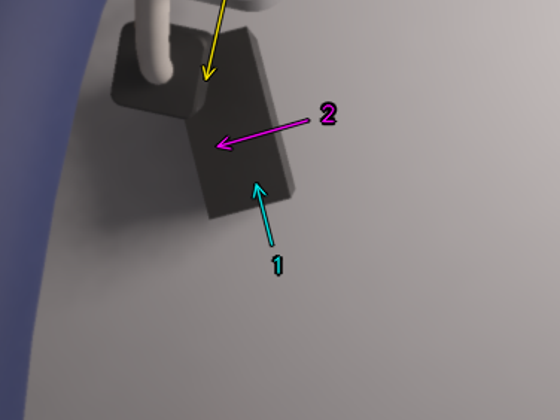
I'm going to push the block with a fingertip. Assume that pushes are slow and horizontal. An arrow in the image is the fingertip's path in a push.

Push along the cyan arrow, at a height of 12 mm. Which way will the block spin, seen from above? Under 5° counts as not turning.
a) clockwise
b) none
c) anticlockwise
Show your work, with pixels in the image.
The push goes from (272, 245) to (256, 184).
In the image, it goes mostly up.
The center of mass is at (235, 122).
The push's line passes through the center of mass.
Pushing up, through the center of mass, slides it with almost no turn.
Answer: b
